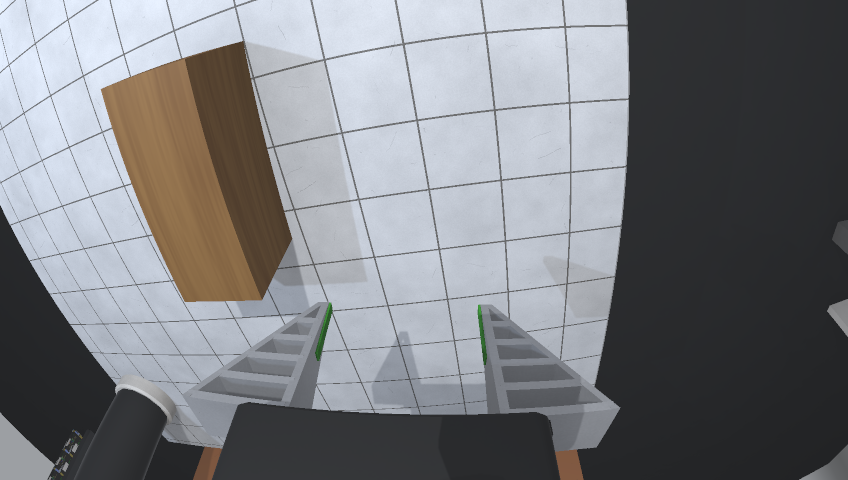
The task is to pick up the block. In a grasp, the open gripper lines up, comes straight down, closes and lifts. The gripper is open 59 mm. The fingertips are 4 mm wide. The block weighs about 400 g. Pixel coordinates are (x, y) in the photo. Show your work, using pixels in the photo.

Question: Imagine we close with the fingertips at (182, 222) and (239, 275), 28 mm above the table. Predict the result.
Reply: Way in: clear.
The fingers overlap it by 43 mm from their tips.
They meet a corner or a slope.
That's too steep for friction to hold.
Answer: It slips out as the fingers close.
